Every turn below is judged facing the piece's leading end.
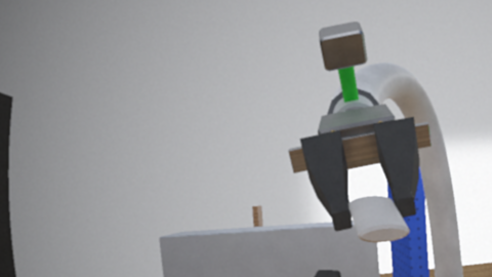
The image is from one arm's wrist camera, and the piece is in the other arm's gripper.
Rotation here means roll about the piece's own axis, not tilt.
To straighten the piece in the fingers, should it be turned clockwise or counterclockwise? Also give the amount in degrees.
Counterclockwise, 10°
